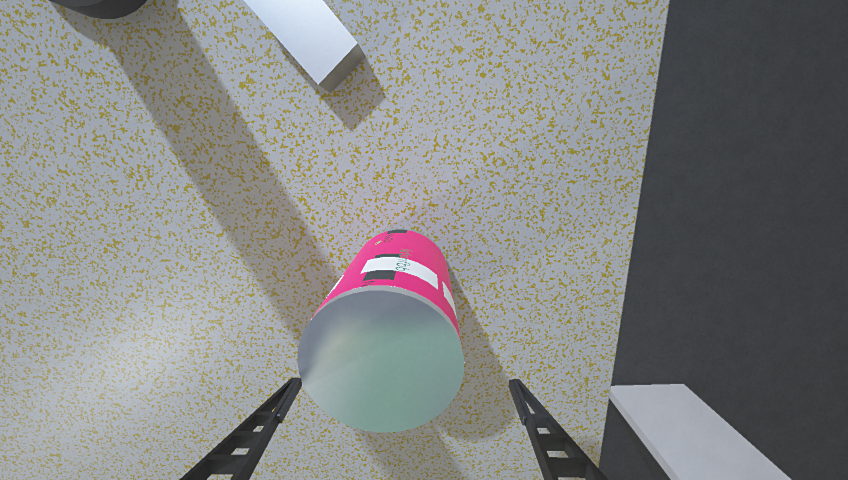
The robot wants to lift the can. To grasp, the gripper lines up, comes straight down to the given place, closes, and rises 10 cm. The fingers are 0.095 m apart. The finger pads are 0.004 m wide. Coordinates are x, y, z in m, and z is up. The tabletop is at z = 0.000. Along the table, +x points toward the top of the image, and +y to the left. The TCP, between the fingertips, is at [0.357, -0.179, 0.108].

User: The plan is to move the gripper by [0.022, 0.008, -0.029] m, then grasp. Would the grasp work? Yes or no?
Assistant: Yes

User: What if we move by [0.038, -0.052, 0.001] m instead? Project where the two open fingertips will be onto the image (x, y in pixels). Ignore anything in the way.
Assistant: [415, 309] and [641, 309]

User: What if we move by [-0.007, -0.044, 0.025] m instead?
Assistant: [390, 446] and [639, 448]

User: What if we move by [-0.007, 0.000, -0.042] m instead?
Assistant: [331, 340] and [489, 340]

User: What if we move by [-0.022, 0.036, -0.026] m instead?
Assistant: [260, 379] and [428, 380]

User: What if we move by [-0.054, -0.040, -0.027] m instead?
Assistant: [397, 424] and [557, 426]

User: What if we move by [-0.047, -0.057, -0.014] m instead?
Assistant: [425, 435] and [600, 436]

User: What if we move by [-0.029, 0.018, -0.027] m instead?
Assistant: [295, 389] and [461, 390]

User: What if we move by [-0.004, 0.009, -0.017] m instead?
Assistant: [298, 364] and [481, 365]
